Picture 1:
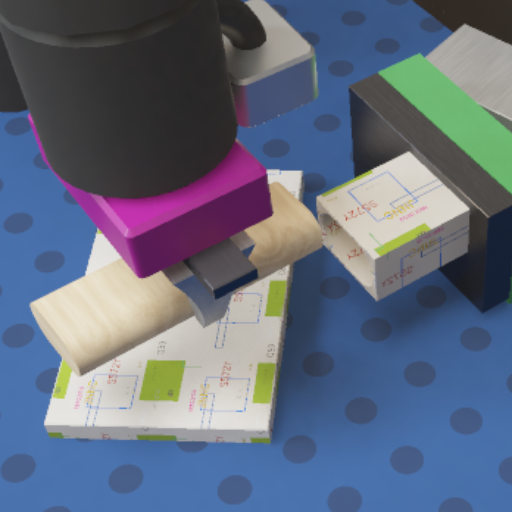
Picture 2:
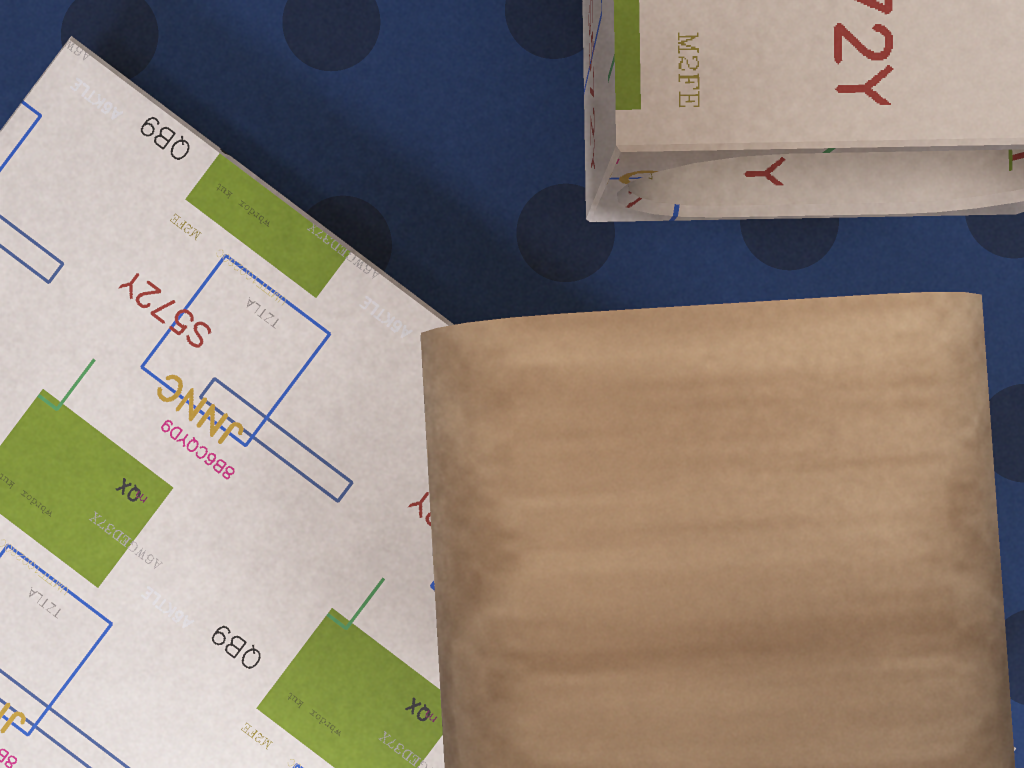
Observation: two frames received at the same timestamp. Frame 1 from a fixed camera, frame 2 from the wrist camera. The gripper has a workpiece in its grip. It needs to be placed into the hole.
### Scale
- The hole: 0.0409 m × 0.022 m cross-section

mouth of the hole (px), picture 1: [346, 249]
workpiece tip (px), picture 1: [297, 214]
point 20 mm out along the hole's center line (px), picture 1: [308, 269]
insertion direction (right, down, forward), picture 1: [0.80, -0.48, 0.36]
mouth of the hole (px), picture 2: [853, 188]
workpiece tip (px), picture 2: [689, 320]
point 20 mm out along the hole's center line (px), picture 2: [856, 408]
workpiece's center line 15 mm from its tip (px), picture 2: [702, 525]
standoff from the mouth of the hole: 13 mm
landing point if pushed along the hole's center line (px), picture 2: [686, 146]
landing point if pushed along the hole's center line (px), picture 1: [321, 202]
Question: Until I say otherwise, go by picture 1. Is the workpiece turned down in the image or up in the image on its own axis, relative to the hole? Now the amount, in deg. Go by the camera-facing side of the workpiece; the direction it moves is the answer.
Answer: up, 1°
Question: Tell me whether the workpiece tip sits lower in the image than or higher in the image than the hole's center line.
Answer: higher
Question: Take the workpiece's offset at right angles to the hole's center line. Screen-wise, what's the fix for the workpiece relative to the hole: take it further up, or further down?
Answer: Take it further down on the screen.
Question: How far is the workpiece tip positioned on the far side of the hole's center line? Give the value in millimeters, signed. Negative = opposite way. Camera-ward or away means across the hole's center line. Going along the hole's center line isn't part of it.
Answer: +1
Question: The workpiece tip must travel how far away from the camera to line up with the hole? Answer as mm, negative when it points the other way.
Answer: -1
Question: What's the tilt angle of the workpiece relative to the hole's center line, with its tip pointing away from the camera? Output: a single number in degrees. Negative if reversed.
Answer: +3
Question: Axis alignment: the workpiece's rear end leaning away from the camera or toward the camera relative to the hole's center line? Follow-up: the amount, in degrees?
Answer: toward, 3°
